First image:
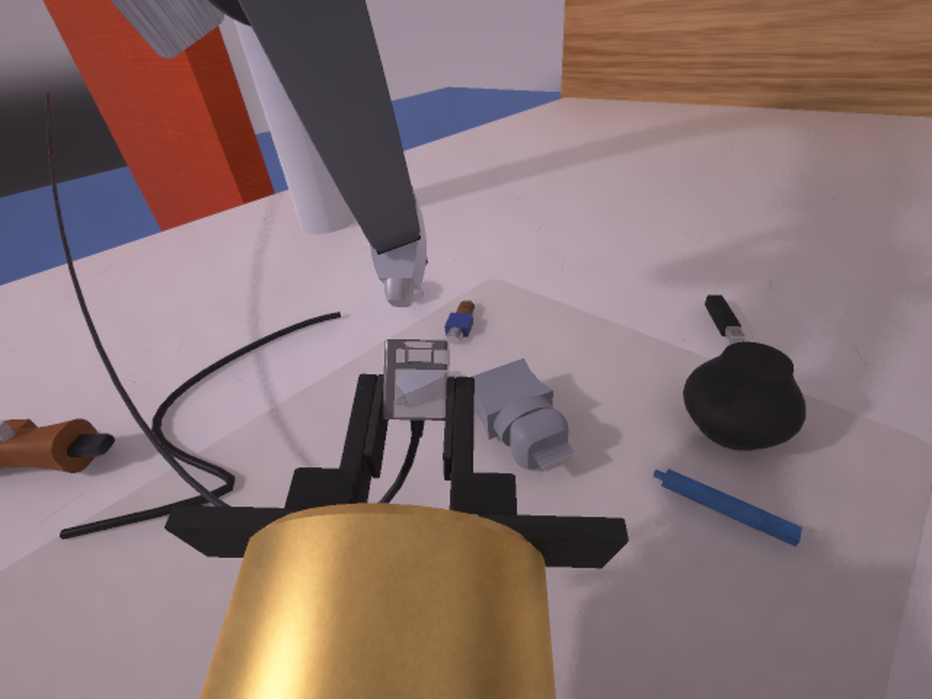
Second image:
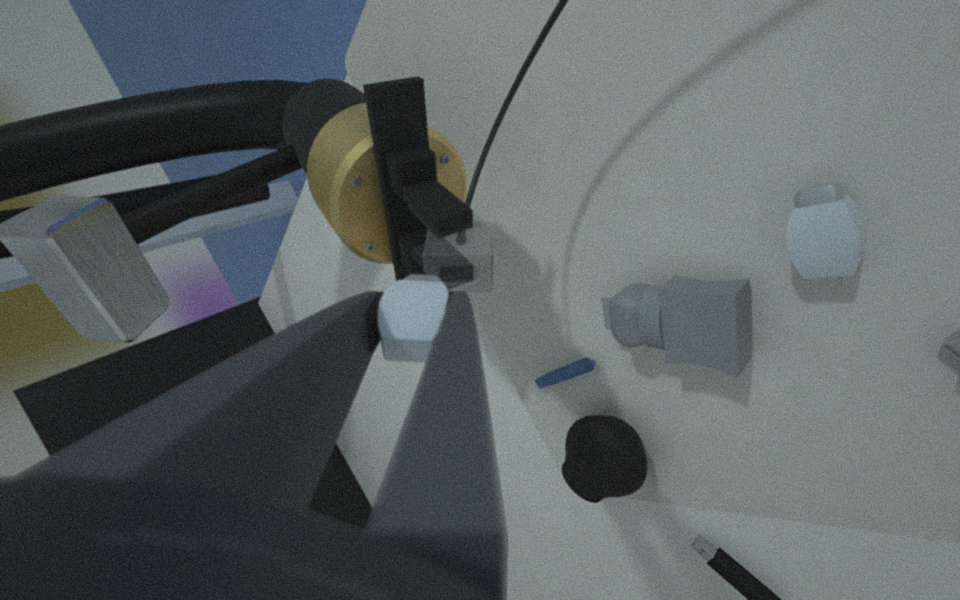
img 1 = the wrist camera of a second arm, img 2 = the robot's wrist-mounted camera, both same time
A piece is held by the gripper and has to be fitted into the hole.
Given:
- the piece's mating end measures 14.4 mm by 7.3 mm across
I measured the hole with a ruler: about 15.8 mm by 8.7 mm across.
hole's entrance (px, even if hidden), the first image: (420, 345)
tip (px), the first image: (399, 303)
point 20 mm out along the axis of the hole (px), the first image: (422, 285)
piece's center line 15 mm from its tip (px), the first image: (399, 255)
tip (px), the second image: (424, 281)
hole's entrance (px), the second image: (458, 274)
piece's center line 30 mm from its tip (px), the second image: (410, 341)
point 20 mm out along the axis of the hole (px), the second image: (456, 309)
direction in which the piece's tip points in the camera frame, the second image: [0.03, -0.64, 0.77]
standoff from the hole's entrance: 11 mm
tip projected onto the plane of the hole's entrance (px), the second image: (427, 263)
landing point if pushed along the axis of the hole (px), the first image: (398, 339)

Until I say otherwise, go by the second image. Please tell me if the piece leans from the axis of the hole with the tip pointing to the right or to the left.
right

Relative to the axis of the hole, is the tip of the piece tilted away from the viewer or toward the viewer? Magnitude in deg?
away, 1°

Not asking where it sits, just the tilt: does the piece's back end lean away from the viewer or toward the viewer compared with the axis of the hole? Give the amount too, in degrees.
toward, 1°

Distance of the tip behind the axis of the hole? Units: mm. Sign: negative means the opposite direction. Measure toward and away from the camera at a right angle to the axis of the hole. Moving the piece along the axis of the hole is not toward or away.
-4

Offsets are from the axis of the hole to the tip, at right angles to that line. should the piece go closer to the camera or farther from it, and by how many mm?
farther from the camera, 4 mm
